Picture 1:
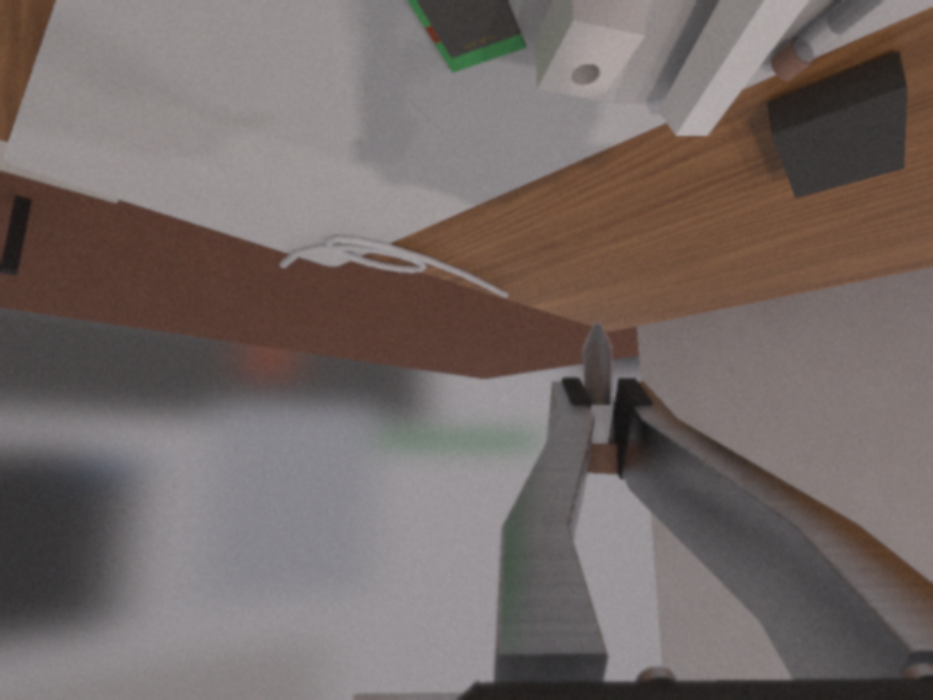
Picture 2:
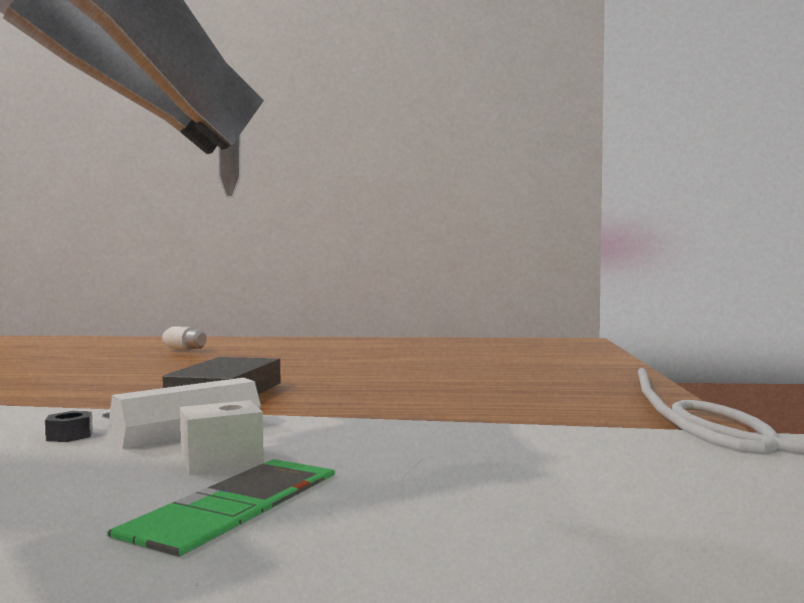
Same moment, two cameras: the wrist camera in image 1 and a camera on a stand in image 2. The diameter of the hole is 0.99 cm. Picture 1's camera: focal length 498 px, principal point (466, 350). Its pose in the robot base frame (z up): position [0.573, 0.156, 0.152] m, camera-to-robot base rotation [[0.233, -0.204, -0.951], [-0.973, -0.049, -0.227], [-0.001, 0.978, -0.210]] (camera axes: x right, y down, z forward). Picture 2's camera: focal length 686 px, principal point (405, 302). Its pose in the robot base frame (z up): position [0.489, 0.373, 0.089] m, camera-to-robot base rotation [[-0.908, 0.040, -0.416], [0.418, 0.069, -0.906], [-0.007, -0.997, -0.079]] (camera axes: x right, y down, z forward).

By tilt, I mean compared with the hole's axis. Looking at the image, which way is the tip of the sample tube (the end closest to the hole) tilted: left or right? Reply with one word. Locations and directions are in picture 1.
right

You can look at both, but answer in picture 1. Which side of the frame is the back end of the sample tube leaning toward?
Left

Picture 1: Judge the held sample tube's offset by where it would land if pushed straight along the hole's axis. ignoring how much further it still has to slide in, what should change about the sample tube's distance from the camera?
make it closer

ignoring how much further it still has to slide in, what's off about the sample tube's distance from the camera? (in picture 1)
it's too far
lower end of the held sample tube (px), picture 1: (597, 322)
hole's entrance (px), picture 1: (585, 74)
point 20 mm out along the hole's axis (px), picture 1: (588, 125)
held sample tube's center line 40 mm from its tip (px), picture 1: (597, 452)
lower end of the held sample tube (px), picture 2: (229, 197)
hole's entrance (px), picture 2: (230, 407)
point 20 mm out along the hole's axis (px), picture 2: (229, 361)
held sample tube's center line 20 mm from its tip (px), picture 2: (229, 149)
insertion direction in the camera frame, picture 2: [0.01, 1.00, 0.08]
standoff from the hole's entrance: 88.6 mm
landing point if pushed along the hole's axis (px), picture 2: (235, 406)
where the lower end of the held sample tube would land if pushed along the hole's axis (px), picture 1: (583, 78)

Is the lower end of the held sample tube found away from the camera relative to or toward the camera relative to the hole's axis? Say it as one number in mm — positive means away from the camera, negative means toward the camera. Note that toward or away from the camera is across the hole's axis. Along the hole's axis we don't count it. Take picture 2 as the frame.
0.7
